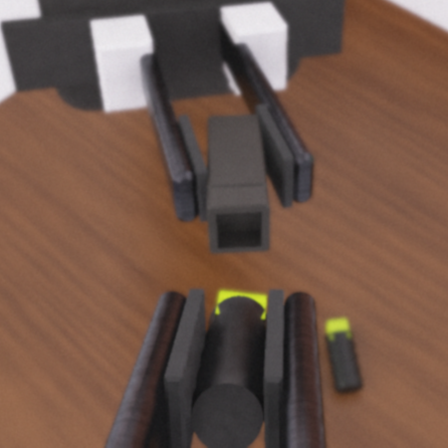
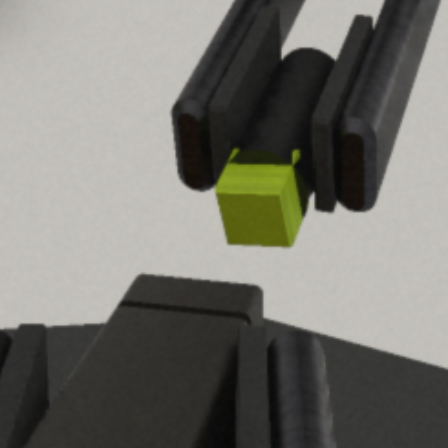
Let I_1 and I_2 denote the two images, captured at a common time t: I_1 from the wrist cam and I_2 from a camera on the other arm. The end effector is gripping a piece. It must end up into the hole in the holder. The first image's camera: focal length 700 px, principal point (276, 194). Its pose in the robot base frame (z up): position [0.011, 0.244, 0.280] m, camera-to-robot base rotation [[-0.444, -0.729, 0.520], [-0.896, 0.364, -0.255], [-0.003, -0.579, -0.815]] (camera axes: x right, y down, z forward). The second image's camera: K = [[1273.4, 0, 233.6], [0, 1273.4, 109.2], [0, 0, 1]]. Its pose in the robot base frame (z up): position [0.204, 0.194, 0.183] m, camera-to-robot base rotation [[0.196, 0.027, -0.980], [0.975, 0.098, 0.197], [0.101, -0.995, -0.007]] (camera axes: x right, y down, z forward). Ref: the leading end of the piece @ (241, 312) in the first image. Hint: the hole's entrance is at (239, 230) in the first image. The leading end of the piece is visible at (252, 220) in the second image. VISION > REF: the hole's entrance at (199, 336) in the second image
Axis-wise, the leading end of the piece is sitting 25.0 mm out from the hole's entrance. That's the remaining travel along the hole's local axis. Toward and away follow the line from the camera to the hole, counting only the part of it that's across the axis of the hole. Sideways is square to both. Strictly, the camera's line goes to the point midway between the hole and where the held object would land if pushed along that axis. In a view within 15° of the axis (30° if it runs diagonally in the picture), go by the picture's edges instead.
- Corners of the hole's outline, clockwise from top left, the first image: (215, 213), (261, 212), (261, 246), (217, 248)
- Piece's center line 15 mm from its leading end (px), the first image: (234, 360)
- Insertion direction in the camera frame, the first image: [-0.07, -0.60, 0.80]
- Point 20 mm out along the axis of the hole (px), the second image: (240, 254)
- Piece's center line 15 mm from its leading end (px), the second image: (285, 145)
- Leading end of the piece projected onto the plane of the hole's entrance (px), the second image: (203, 317)
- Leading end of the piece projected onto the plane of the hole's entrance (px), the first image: (236, 222)

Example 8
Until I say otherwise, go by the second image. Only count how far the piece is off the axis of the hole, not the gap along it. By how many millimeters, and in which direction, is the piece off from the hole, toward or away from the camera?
2.1 mm toward the camera

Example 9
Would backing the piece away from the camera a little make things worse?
No

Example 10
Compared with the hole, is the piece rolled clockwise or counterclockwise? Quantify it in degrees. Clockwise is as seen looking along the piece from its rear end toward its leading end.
Clockwise, 7°

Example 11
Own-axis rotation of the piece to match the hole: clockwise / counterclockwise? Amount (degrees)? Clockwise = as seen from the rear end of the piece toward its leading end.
Counterclockwise, 7°

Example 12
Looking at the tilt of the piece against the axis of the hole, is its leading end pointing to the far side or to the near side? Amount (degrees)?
Far side, 18°

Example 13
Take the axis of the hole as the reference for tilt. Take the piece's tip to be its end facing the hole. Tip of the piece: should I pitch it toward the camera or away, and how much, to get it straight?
Toward, 18°

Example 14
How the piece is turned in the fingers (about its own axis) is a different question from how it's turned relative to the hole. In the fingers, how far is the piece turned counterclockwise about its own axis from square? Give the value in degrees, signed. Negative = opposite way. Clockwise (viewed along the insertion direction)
-7

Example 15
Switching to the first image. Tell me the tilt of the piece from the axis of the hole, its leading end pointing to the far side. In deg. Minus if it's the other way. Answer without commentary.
17

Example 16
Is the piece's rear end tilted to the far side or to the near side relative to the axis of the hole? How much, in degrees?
Near side, 17°

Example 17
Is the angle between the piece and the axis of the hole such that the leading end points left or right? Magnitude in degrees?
Right, 5°

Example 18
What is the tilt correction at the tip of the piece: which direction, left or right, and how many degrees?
Left, 5°
